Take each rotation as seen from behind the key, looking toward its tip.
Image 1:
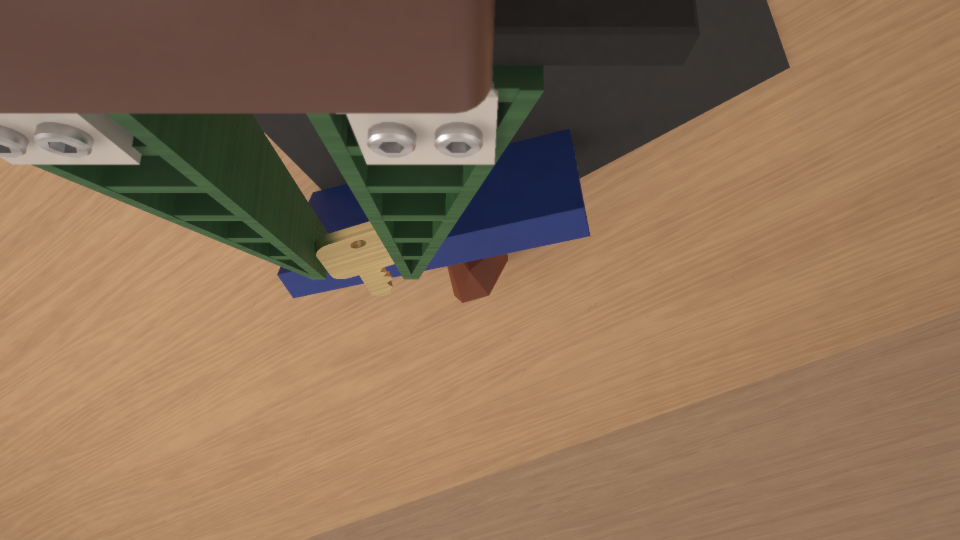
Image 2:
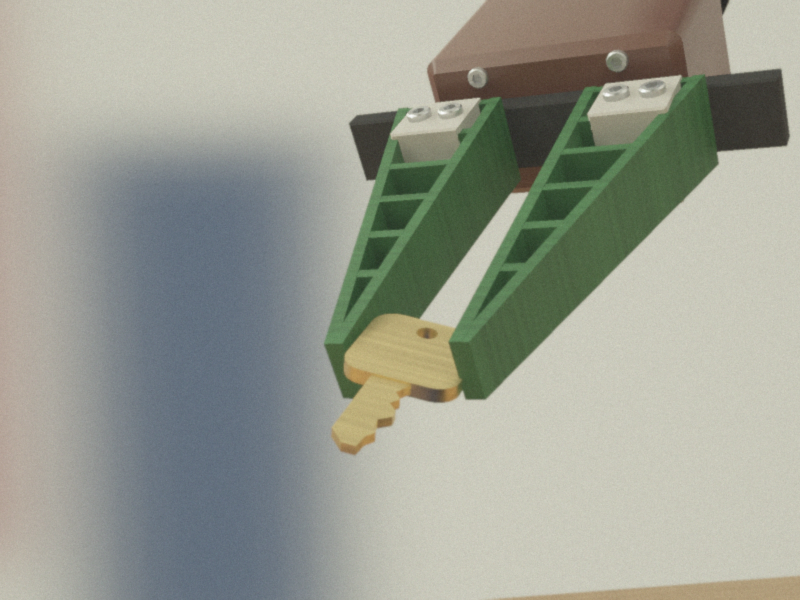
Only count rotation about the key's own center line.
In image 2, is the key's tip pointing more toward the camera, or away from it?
toward
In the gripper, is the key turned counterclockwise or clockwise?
counterclockwise
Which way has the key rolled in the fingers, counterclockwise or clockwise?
counterclockwise
